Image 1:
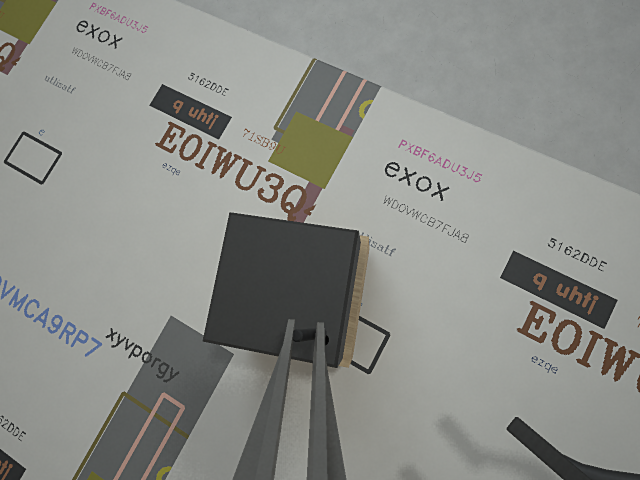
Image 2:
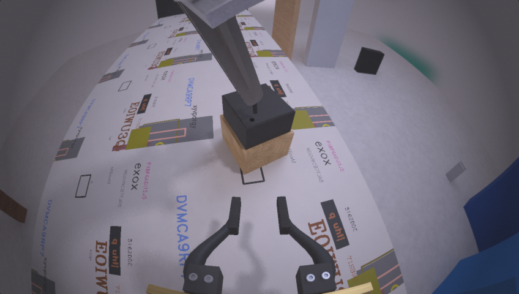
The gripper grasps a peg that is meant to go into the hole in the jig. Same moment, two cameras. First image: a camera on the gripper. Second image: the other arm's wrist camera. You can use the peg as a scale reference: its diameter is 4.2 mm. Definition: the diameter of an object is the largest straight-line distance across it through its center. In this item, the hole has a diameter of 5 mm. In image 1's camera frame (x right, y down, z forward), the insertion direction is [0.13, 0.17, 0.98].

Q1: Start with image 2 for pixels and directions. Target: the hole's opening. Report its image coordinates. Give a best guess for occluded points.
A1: [252, 119]
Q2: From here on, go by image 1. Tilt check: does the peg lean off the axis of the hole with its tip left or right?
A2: right
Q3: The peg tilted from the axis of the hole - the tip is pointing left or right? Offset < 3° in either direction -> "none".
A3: right
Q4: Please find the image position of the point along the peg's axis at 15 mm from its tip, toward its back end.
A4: [310, 334]
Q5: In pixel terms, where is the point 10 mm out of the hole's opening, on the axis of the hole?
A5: [320, 341]
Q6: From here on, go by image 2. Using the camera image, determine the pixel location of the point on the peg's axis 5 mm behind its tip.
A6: [254, 108]
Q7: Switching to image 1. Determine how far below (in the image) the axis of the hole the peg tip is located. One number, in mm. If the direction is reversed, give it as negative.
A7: -3.0
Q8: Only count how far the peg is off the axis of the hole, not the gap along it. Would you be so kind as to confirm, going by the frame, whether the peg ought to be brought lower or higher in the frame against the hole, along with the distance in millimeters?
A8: Lower, 3.0 mm
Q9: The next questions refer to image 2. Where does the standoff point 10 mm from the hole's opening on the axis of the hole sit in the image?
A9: [252, 112]
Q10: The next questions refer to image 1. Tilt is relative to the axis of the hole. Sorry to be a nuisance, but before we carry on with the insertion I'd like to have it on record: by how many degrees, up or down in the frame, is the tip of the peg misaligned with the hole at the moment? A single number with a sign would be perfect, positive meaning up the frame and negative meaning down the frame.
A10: -2°
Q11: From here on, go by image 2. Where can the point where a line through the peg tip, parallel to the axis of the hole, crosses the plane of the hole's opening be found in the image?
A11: [254, 118]
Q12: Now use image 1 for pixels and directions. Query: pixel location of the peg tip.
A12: [322, 333]
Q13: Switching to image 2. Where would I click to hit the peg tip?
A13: [255, 113]
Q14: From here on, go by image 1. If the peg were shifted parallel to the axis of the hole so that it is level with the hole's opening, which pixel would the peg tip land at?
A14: [324, 332]
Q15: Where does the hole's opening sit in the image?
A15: [323, 339]
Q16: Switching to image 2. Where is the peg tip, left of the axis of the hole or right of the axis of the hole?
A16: right
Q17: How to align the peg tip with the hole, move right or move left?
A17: left
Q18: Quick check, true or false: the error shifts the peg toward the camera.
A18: False
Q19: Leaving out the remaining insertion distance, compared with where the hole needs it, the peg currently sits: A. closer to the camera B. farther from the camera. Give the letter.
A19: B
